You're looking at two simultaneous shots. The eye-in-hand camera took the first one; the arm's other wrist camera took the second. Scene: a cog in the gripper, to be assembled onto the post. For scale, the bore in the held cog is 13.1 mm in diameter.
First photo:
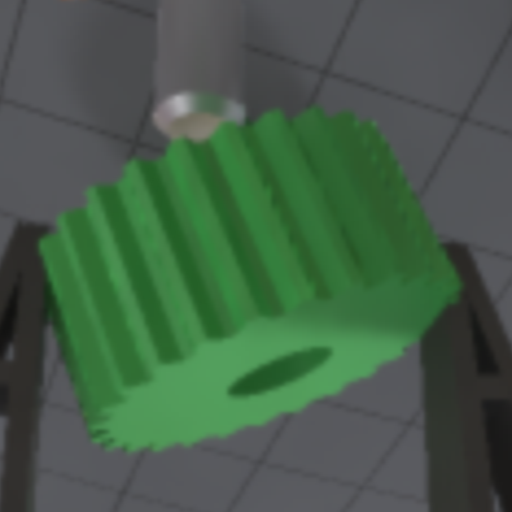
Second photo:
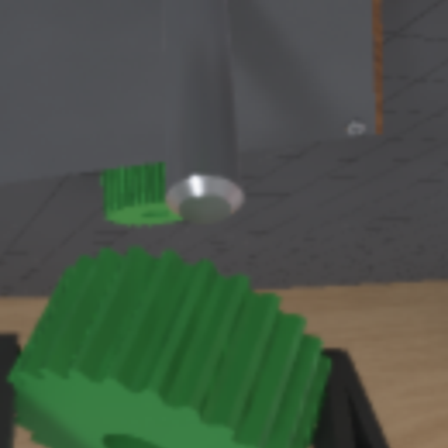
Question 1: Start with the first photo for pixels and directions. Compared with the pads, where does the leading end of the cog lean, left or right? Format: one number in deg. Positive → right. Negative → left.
-21
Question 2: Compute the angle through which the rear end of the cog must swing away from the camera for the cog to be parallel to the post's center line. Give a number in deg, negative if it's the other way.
-4
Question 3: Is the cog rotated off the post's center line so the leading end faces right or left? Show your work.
Leading end at (214,218)
20 mm back along its center line: (275,360)
If it were straight, that would be at (214,367)
The difference has a component of 61.5 px right
At about 8.65 px/mm, that's 61.5 / 8.65 = 7.1 mm
Its rear end leans asin(7.1 / 20) = 21° that way, so its leading end points left
Final answer: Left
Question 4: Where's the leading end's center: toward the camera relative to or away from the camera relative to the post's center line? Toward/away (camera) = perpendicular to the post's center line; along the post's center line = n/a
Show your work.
The first photo: leading end at (214,218), post at (199,130)
The second photo: leading end at (191,339), post at (204,209)
Let g be the gap along the axis, d the offset away from the first photo's camera, and s the offset to the right in the first photo
s ≈ 2.1 mm
In the first photo it looks 11.0 mm out along the axis: 0.83 g + 0.56 d = 11.0
In the second photo it looks 21.0 mm out along the axis: 0.83 g - 0.56 d - 0.05 s = 21.0
Solving: g = 19.3 mm, d = -9.0 mm
Final answer: Toward
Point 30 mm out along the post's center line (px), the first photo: (197,324)
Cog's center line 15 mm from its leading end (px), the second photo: (158,418)
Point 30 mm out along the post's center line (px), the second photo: (210,378)
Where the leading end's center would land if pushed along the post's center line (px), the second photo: (189,238)
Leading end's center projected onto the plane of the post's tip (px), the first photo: (214,93)
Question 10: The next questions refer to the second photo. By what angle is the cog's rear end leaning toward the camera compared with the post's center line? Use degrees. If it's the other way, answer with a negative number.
6
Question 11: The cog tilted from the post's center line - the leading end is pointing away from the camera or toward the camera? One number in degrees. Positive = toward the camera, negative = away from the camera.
-6
